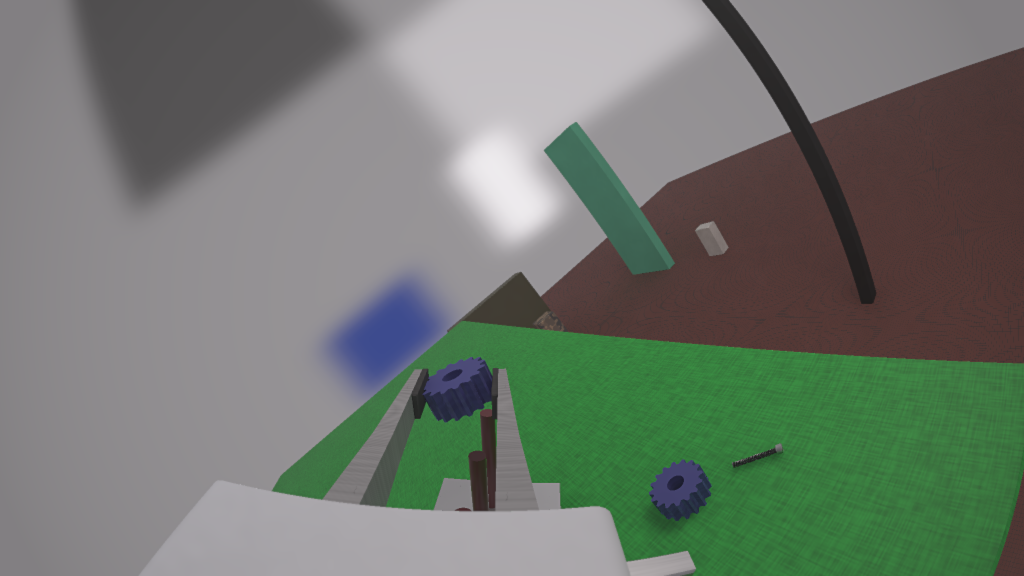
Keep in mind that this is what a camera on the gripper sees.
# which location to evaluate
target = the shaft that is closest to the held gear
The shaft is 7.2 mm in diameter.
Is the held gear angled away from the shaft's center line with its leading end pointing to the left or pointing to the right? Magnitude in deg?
right, 21 degrees
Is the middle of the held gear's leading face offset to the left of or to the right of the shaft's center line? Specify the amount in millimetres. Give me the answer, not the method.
left, 3.0 mm
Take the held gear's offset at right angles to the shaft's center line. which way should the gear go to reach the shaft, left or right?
right
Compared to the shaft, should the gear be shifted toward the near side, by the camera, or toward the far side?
Toward the near side, 7.6 mm.
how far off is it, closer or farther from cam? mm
farther, 7.6 mm
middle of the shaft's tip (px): [477, 455]
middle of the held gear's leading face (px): [465, 401]
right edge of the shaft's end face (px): [486, 455]
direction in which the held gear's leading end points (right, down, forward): [0.39, 0.89, 0.23]
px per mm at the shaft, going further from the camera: 1.5
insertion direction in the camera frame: [0.02, 0.97, 0.26]
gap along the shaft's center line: 21.9 mm
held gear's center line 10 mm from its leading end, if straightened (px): [464, 378]
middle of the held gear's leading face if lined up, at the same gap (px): [474, 410]
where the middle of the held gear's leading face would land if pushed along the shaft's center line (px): [469, 445]
